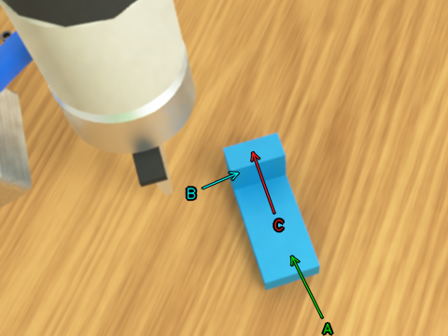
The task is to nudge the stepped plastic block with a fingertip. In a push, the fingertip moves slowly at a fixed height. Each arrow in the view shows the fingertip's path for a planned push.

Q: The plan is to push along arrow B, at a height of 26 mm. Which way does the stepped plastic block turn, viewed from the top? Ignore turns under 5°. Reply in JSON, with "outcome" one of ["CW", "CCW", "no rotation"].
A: {"outcome": "CW"}
